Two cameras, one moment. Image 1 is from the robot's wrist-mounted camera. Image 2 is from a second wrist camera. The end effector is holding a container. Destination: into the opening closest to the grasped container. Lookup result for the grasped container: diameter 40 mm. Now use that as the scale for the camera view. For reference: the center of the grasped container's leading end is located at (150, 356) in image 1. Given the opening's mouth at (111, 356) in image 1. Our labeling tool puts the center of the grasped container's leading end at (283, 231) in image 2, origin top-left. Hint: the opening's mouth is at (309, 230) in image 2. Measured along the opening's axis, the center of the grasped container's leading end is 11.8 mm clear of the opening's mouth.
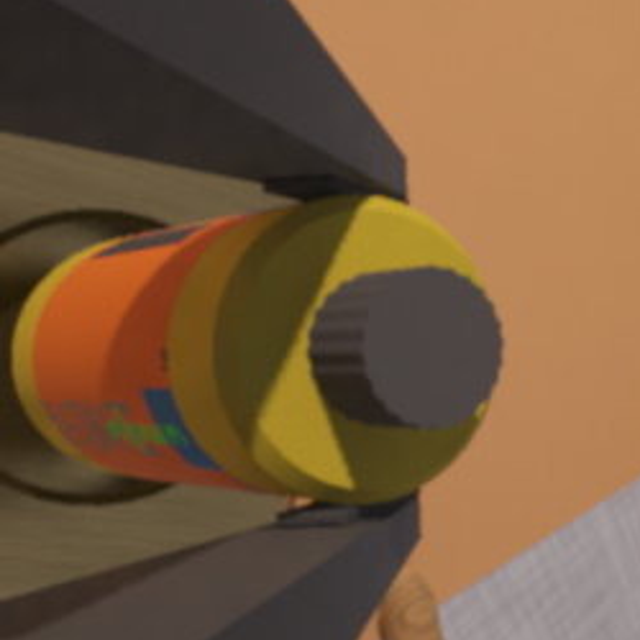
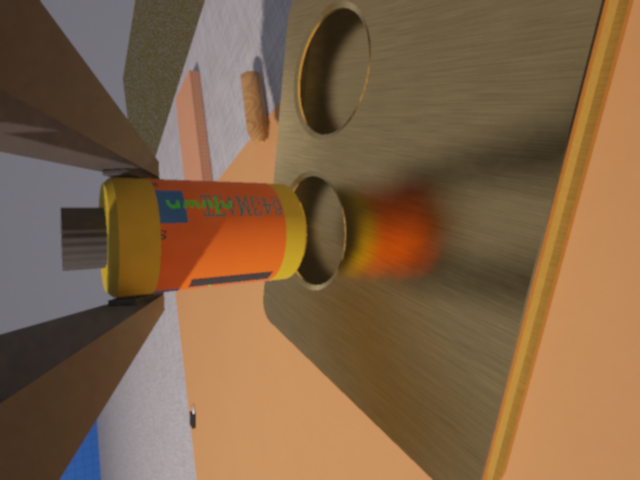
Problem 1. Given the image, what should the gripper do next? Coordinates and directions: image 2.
It's lined up and straight, so slide it straight in.
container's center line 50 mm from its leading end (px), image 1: (306, 351)
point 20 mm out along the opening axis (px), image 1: (162, 354)
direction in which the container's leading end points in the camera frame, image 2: [0.84, -0.03, 0.54]
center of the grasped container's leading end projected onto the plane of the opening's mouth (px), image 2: (307, 230)
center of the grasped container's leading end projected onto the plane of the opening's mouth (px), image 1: (121, 357)
